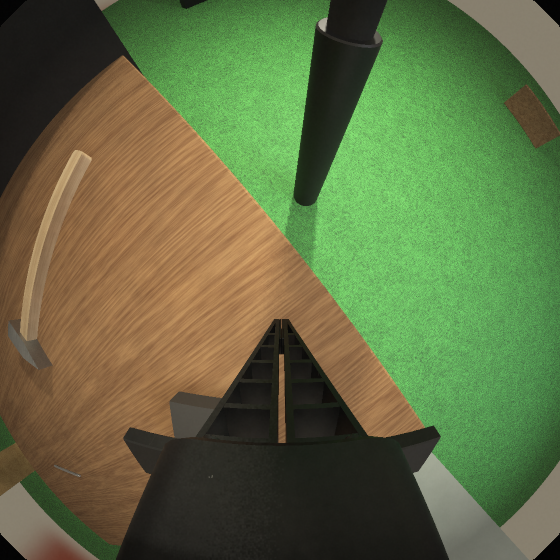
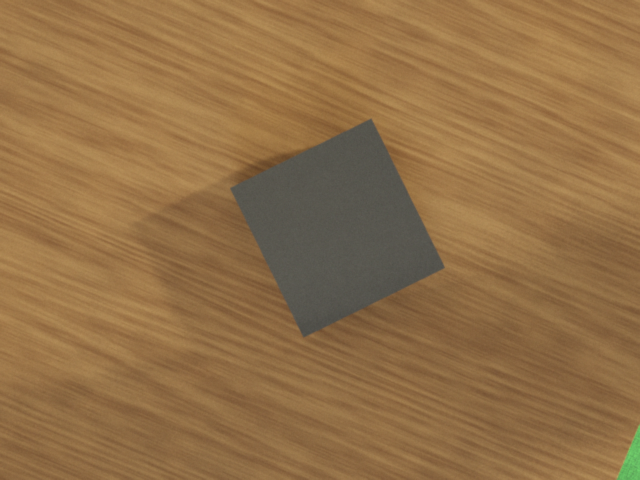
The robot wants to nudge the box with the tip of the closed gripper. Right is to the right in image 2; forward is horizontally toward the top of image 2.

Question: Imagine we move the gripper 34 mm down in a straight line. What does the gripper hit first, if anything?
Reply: The table
